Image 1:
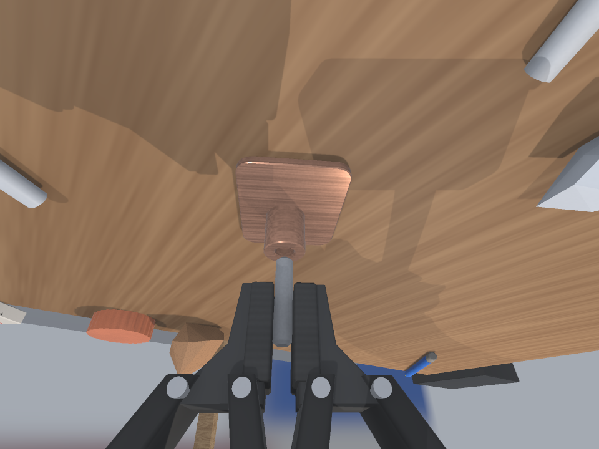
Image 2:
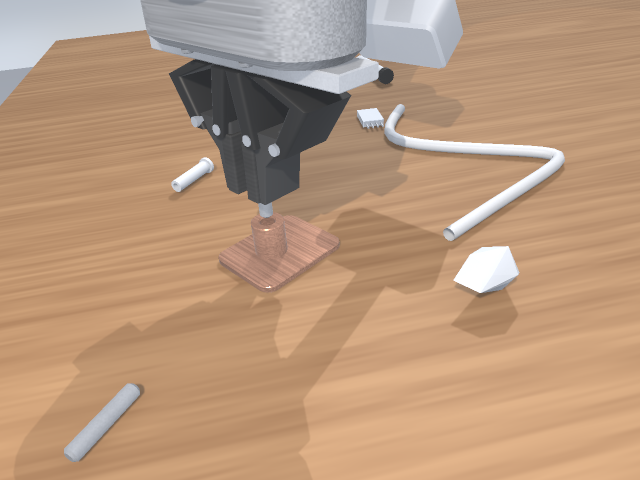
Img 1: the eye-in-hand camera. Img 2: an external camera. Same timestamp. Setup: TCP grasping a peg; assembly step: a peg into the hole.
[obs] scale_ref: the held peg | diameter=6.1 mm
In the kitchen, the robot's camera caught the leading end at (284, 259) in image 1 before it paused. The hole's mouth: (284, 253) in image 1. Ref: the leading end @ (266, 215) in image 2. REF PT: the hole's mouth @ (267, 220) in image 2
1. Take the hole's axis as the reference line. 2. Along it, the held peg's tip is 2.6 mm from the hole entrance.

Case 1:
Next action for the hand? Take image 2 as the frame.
It's lined up and straight, so slide it straight in.
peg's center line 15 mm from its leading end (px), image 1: (283, 299)
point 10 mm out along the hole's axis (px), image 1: (283, 278)
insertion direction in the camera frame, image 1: [0.00, -0.82, 0.58]
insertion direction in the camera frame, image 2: [0.07, 0.82, 0.57]
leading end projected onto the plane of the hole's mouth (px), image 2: (267, 220)
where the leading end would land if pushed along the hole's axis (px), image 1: (284, 253)
